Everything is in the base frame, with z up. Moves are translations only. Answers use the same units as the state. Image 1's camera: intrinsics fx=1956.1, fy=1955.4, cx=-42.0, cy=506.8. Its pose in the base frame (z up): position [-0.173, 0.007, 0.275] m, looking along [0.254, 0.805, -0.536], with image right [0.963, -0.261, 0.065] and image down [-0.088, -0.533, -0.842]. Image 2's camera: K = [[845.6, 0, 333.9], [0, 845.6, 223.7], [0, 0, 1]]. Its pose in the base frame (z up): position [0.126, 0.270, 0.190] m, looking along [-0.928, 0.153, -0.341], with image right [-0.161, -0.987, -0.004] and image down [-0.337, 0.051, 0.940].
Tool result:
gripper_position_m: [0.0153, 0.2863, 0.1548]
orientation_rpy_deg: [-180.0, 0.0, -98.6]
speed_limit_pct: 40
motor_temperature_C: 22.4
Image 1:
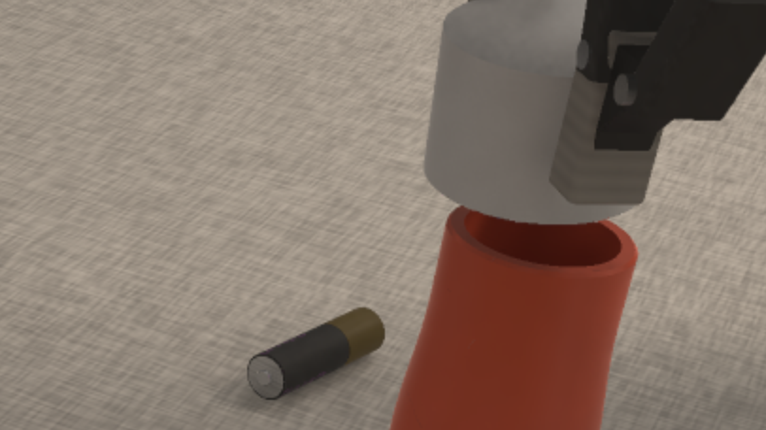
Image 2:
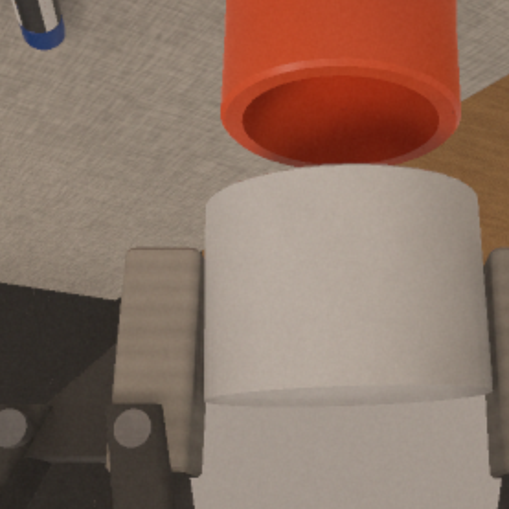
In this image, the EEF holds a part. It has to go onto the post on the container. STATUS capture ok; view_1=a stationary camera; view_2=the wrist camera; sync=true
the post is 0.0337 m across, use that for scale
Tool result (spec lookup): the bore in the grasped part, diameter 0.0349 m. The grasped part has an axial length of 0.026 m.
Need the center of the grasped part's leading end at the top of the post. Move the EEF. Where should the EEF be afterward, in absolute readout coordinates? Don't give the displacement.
[0.0195, 0.2858, 0.1439]
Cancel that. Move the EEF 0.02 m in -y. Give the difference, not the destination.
[0.0000, -0.0200, 0.0000]
